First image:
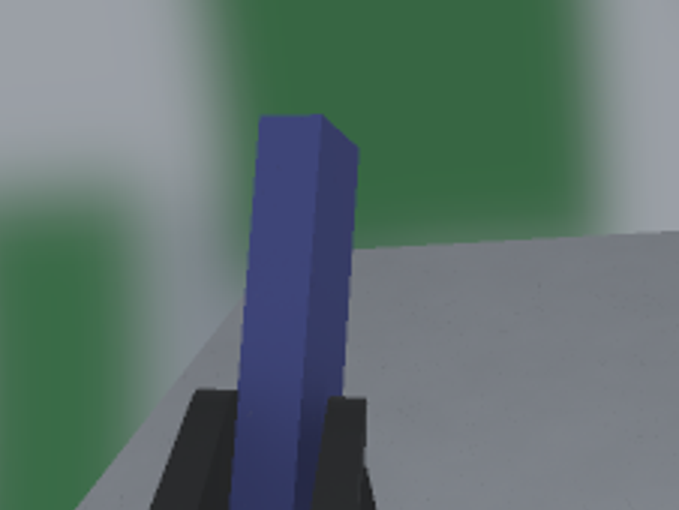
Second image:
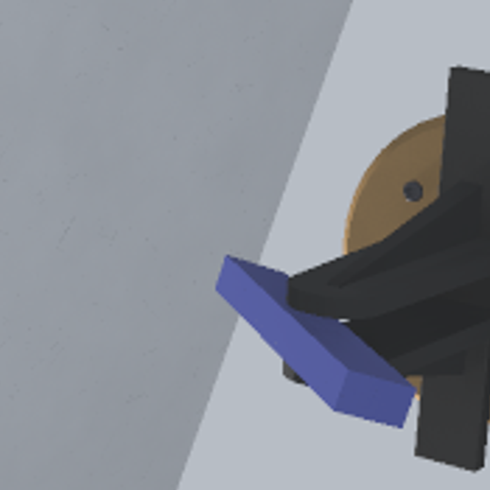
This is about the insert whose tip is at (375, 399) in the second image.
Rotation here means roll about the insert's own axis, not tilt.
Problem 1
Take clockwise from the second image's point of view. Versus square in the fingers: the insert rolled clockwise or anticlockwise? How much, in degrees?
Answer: 16 degrees clockwise
